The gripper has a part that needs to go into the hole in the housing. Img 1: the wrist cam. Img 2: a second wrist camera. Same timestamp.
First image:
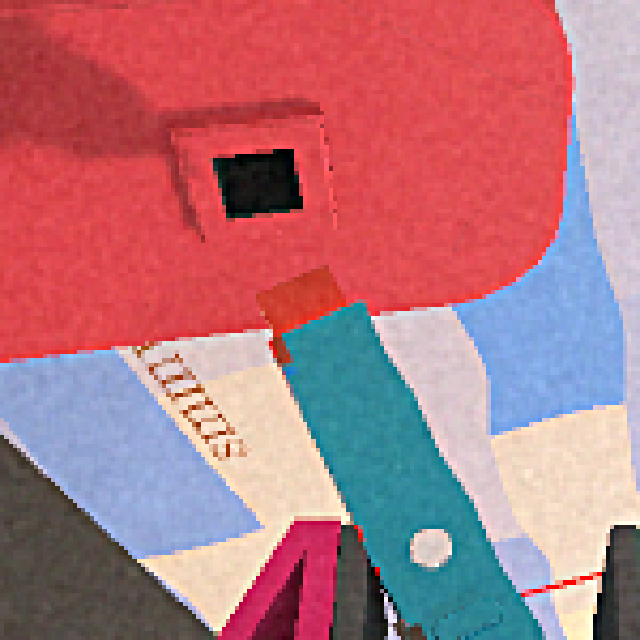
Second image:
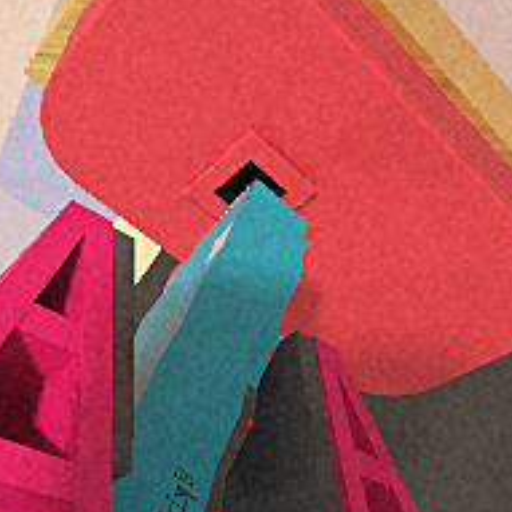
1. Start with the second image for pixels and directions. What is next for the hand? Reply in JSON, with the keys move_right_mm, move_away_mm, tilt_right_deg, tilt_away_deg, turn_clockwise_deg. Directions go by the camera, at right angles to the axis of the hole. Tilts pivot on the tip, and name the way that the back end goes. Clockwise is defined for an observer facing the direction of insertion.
{"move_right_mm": -1.1, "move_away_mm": 4.4, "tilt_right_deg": 10, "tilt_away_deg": 11, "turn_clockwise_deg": 7}
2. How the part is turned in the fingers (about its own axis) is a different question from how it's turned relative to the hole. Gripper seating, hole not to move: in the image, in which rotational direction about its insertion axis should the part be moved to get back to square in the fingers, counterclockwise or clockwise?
Clockwise
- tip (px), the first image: (300, 303)
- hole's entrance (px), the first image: (259, 184)
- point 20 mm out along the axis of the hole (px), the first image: (275, 351)
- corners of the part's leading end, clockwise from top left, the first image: (253, 293), (325, 263), (343, 312), (275, 341)
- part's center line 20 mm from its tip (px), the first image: (385, 473)
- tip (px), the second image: (256, 217)
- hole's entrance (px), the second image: (250, 192)
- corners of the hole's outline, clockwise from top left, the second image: (214, 192), (250, 161), (286, 192), (249, 222)
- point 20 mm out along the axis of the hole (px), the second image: (242, 291)
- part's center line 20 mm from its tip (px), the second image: (214, 303)
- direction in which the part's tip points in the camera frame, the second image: [0.33, -0.60, 0.73]
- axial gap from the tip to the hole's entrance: 11.3 mm
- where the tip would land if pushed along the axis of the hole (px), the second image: (260, 164)
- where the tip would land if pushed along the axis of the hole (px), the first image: (289, 215)
